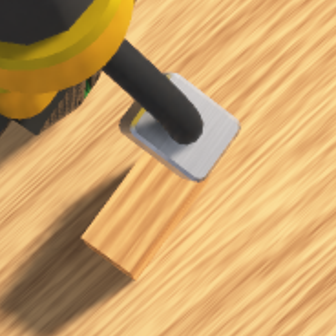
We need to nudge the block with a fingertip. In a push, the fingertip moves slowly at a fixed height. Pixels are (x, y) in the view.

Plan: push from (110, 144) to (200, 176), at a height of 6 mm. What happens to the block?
It slides, and turns clockwise by about 50° (seen from above).
